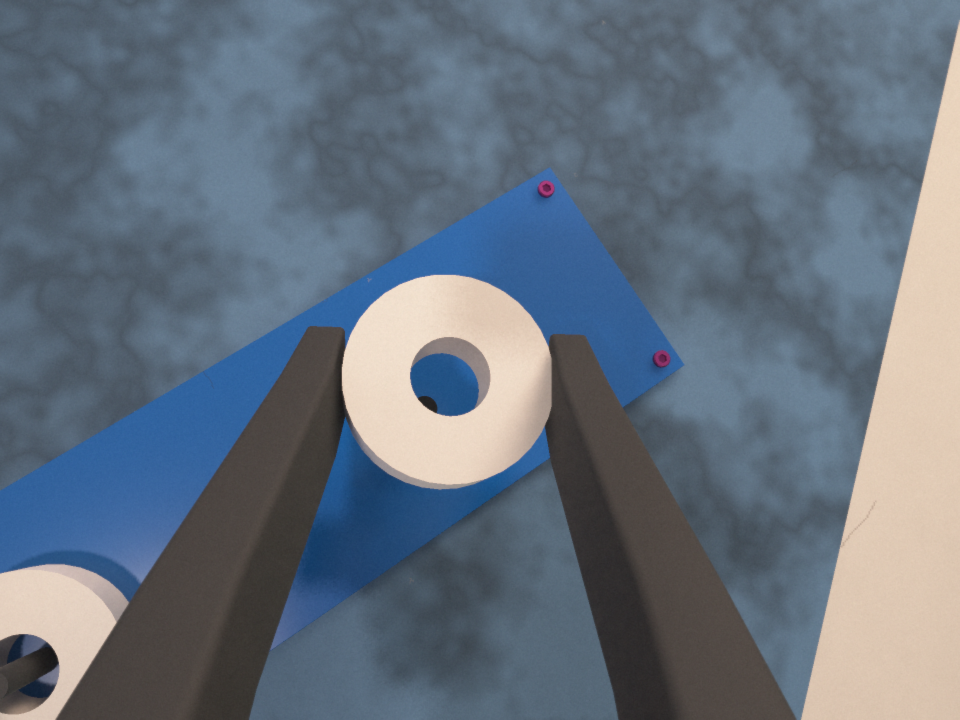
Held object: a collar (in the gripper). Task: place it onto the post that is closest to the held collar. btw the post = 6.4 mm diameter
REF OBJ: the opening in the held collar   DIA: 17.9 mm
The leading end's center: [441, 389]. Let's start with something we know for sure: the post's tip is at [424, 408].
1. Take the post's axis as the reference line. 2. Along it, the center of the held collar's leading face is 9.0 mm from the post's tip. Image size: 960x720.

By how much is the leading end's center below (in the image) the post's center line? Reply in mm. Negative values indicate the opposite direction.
-4
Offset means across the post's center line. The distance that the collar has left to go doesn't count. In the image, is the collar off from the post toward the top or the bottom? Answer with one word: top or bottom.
top
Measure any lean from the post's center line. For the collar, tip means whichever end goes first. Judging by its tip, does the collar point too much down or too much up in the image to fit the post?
down
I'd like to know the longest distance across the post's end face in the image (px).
25
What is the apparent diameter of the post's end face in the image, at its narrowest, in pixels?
25
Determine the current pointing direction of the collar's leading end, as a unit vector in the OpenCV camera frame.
[-0.17, 0.23, 0.96]
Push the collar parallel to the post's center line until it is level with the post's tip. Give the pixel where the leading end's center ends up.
[438, 394]
